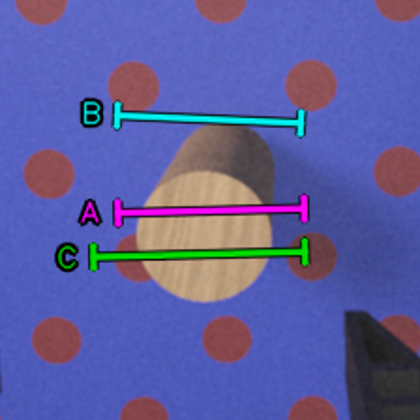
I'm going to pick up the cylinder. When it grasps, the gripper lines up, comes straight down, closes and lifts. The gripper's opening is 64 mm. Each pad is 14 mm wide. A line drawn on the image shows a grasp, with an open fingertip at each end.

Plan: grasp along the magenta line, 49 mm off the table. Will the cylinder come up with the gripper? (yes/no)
yes
